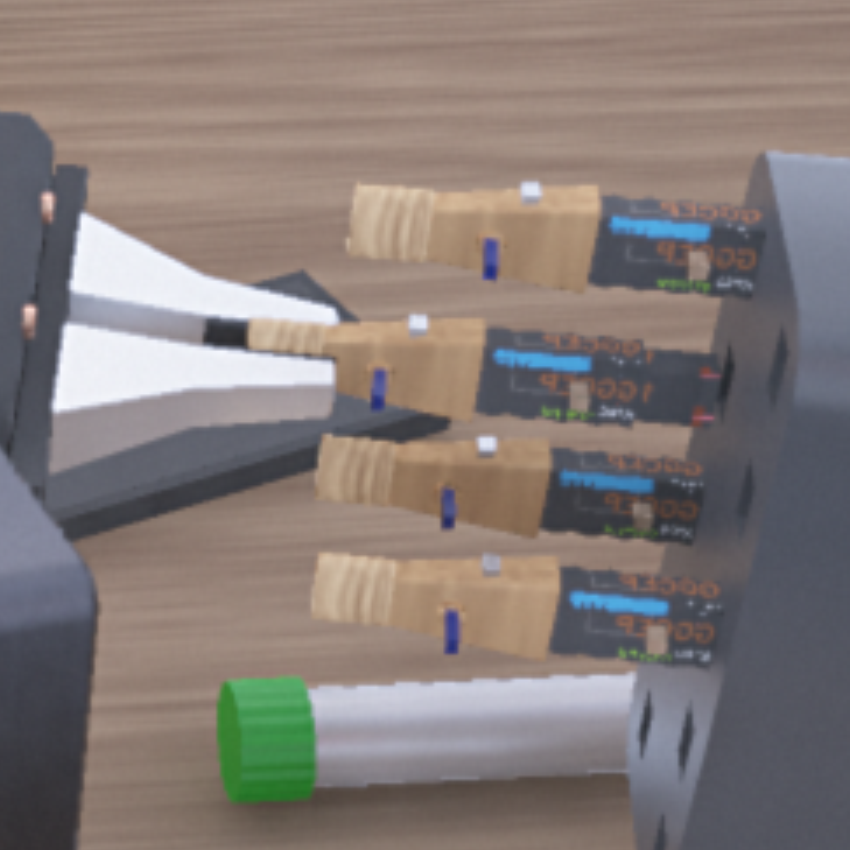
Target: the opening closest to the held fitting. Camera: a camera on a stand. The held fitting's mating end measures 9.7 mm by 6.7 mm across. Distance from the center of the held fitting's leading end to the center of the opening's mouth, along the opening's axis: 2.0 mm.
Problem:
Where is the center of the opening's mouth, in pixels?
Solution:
(725,382)

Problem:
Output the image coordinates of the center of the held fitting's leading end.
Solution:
(714,391)

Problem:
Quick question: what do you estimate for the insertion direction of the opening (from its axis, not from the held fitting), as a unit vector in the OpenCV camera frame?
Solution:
[0.99, 0.10, -0.14]

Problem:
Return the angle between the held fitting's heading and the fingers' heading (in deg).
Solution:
2 degrees

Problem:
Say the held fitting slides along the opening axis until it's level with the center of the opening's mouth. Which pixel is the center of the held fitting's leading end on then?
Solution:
(728,392)

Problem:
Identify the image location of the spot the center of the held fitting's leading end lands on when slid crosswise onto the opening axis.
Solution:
(712,381)

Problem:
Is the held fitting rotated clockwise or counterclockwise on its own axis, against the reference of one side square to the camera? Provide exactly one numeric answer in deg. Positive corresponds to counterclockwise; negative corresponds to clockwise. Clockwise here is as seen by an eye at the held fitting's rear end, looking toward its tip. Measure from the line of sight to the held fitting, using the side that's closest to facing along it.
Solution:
-34

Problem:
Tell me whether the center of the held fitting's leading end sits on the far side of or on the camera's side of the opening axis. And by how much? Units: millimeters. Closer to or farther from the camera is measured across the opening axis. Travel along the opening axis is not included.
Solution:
Can't tell exactly from this view: probably between 8.0 mm to the camera's side and 6.0 mm to the far side. I'd look again from closer, or from another side.
